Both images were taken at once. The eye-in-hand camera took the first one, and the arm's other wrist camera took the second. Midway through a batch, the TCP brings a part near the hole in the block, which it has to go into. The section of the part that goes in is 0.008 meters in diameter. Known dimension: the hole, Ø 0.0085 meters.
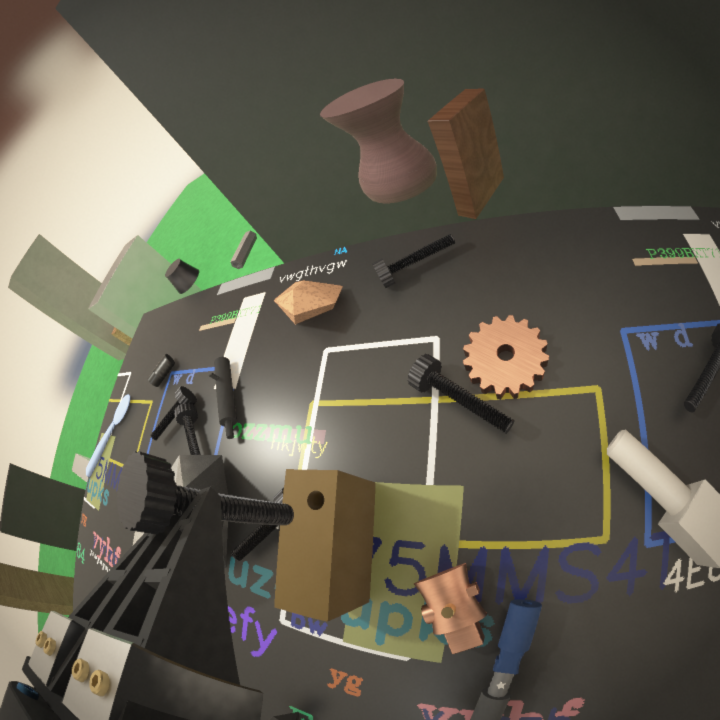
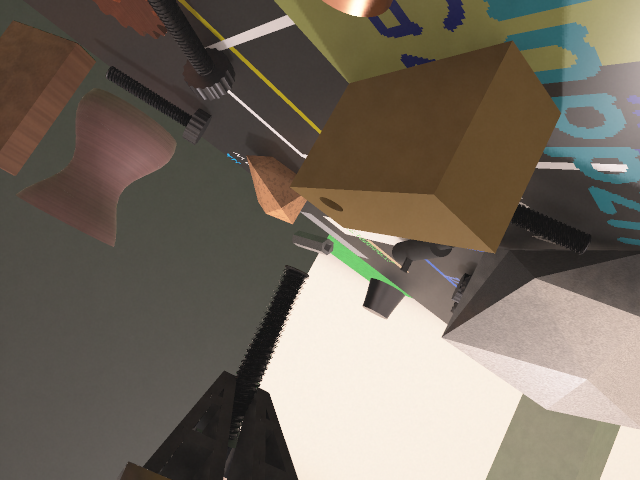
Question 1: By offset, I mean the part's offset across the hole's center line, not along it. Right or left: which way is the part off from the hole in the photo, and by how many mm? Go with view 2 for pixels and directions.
Right, 0.7 mm
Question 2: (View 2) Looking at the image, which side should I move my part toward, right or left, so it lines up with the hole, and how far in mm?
Left, 0.7 mm
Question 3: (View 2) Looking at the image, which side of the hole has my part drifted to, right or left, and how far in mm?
Right, 0.7 mm
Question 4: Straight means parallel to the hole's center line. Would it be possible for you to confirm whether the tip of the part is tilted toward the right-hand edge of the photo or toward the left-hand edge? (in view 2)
It is tilted toward the left-hand edge.
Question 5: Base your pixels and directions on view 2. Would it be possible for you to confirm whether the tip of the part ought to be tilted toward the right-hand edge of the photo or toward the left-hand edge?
It ought to be tilted toward the right-hand edge.
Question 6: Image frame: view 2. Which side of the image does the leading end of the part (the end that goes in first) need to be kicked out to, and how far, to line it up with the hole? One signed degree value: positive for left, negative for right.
-4.6°
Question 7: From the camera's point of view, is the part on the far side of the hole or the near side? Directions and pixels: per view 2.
The near side
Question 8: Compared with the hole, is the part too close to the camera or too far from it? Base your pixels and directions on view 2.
Too close
